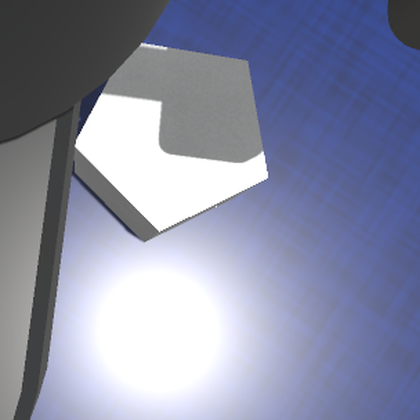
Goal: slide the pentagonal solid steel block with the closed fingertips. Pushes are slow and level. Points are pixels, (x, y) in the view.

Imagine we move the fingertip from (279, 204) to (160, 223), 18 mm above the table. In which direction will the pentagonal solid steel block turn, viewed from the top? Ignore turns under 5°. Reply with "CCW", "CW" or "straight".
CW
